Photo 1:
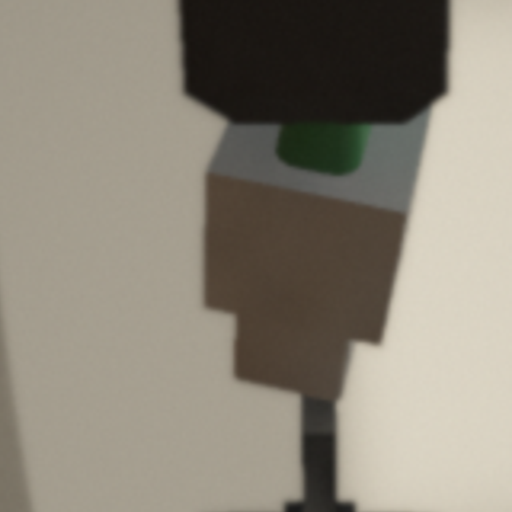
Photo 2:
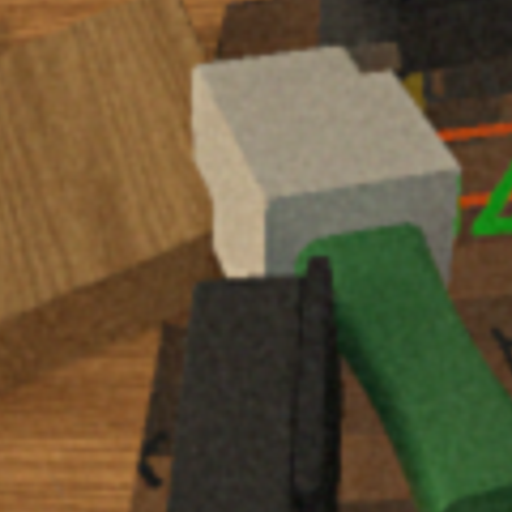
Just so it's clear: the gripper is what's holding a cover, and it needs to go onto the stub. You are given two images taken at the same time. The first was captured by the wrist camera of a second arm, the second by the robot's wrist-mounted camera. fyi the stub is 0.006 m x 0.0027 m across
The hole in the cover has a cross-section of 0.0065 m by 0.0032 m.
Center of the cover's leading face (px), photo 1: (302, 336)
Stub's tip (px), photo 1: (318, 411)
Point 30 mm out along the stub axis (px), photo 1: (316, 7)
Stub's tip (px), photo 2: (359, 59)
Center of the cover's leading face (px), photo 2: (267, 102)
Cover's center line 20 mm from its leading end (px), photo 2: (356, 257)
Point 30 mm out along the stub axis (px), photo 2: (353, 368)
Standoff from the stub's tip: 2.6 mm
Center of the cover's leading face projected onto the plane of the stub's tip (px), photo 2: (269, 80)
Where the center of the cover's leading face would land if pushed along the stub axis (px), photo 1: (302, 365)

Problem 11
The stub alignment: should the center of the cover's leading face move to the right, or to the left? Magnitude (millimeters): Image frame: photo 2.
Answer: 6.7 mm right

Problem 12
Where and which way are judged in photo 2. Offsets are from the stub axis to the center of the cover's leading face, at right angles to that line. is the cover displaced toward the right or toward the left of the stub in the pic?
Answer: toward the left

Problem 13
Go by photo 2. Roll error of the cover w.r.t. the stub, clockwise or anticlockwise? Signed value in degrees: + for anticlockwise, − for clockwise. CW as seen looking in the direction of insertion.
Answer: -12

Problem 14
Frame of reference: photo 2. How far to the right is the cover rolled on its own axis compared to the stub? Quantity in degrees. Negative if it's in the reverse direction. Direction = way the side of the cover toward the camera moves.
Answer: 12

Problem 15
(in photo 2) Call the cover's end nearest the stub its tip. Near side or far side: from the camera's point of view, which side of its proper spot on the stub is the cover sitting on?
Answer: Far side

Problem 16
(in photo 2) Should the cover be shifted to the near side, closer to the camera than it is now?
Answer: Yes

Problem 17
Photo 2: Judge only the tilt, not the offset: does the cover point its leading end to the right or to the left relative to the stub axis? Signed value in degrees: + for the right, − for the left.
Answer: -20

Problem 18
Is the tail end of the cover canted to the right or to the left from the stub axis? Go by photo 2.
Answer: Right

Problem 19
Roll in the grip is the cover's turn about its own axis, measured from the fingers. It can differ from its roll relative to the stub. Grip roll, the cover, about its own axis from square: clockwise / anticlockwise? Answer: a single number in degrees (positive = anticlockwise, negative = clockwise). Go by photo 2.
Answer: -6

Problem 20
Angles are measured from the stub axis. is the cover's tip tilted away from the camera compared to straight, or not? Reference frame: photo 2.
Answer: yes

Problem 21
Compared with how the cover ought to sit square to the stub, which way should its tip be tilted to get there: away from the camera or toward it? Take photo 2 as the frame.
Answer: Toward it

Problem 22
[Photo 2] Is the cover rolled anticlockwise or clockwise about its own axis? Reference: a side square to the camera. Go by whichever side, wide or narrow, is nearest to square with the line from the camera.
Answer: Clockwise

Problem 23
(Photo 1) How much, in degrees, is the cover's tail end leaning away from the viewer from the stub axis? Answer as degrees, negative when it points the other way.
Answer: -21
